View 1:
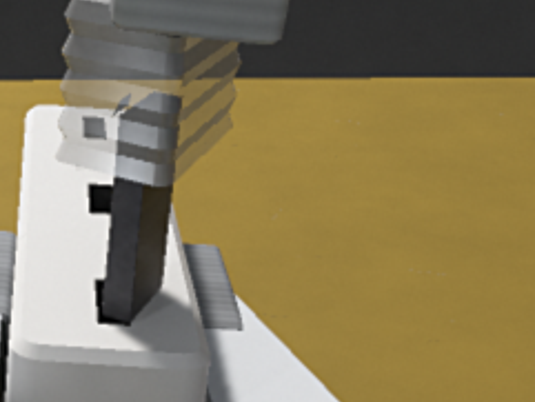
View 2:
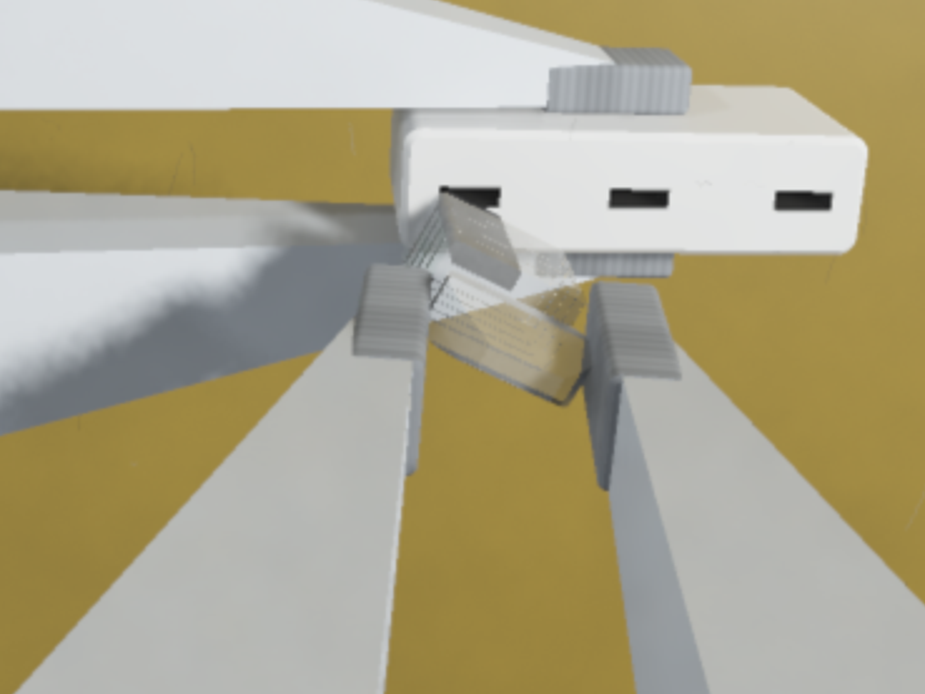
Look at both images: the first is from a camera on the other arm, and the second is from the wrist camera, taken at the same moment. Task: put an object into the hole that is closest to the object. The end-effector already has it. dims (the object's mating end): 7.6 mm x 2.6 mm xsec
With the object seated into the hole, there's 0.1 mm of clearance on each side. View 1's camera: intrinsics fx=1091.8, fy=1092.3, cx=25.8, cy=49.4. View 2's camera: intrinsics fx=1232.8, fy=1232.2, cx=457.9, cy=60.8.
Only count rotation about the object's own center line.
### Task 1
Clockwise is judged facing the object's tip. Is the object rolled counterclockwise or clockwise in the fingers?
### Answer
Counterclockwise
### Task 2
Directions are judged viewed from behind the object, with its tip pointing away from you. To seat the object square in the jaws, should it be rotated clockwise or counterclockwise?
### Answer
Counterclockwise
